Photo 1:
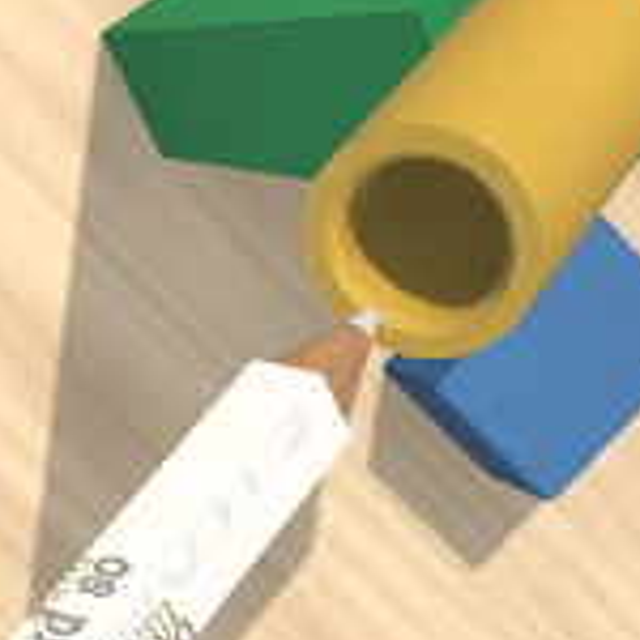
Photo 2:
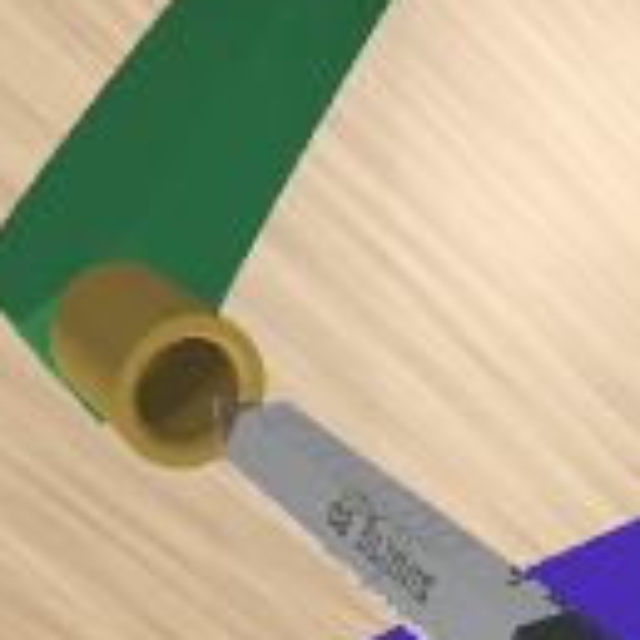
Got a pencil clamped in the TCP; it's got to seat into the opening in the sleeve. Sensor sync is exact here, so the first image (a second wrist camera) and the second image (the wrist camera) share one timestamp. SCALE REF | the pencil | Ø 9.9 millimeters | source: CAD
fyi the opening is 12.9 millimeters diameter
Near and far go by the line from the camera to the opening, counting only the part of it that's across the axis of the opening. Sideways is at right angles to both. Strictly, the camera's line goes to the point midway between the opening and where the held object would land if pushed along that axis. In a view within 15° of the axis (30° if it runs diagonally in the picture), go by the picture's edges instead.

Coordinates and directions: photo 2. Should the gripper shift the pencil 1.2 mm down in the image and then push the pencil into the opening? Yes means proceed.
Yes. It's already straight, so go ahead.
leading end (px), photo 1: [372, 315]
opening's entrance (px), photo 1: [418, 246]
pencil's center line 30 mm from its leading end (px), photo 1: [180, 547]
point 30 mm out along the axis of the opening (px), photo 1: [236, 465]
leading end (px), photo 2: [215, 403]
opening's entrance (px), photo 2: [191, 392]
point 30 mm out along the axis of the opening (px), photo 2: [297, 479]
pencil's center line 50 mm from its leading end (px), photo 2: [436, 580]
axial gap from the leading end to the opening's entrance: 8.1 mm
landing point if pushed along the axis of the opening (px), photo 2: [190, 383]
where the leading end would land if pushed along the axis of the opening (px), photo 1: [417, 261]
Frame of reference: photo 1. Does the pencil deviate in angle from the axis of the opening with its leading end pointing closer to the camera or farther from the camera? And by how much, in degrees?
0°
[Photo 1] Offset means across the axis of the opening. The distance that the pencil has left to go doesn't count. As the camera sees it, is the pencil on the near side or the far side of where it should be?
the far side
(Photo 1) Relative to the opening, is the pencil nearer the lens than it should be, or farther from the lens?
Farther
